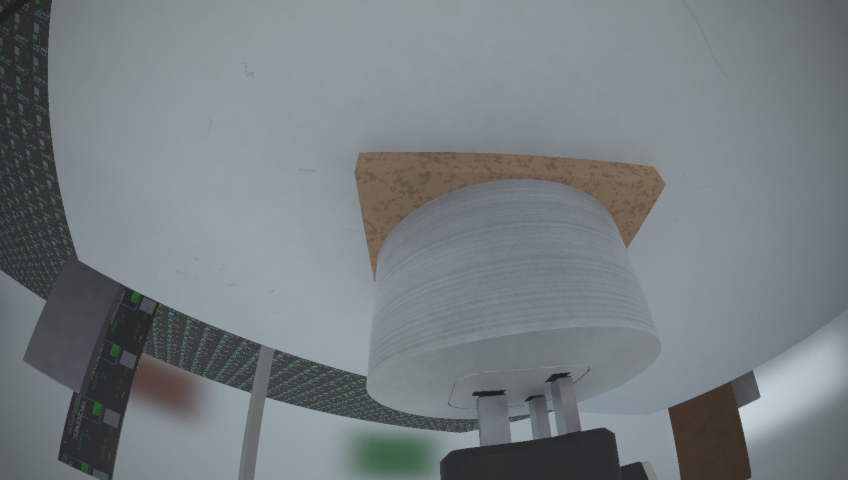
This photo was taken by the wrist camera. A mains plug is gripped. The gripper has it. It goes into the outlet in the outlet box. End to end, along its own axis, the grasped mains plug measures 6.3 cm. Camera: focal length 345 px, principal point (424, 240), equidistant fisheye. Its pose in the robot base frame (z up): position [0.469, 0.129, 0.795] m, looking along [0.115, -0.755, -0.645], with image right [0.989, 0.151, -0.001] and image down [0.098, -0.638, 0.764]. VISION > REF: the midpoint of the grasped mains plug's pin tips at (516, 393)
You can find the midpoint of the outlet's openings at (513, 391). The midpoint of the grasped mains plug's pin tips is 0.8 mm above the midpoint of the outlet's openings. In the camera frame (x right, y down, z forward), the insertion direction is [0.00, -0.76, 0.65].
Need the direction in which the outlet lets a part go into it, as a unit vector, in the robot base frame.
[0.00, 0.00, -1.00]

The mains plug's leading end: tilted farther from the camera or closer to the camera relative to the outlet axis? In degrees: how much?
closer, 2°

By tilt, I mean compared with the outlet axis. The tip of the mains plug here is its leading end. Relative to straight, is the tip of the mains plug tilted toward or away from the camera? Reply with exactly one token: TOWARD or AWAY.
TOWARD

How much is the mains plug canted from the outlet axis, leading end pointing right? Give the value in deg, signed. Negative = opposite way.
-1

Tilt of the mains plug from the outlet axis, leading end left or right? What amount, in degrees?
left, 1°

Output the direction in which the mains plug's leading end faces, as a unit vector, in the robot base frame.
[-0.03, 0.02, -1.00]
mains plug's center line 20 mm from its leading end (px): (524, 461)
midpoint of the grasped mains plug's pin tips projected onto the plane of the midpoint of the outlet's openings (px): (516, 390)
